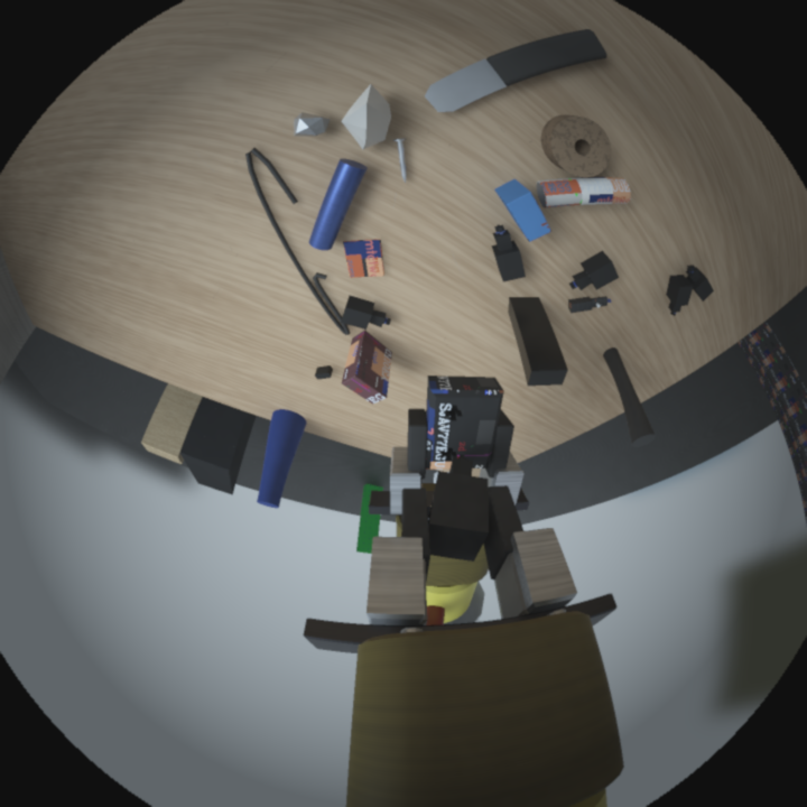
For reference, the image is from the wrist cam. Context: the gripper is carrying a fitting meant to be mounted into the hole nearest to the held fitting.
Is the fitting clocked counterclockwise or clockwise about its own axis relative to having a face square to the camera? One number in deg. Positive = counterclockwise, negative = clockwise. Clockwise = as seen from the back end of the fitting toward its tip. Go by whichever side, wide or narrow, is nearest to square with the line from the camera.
-8

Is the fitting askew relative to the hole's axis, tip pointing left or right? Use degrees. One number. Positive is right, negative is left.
11

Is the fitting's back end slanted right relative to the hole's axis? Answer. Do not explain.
No

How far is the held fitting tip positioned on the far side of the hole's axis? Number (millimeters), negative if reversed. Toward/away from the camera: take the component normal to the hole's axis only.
3

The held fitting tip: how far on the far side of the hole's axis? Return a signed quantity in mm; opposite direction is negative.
3

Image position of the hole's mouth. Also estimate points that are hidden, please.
[449, 454]

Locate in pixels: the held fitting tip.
[460, 460]

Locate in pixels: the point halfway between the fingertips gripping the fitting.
[453, 505]

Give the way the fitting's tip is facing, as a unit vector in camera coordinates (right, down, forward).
[0.21, -0.52, 0.83]
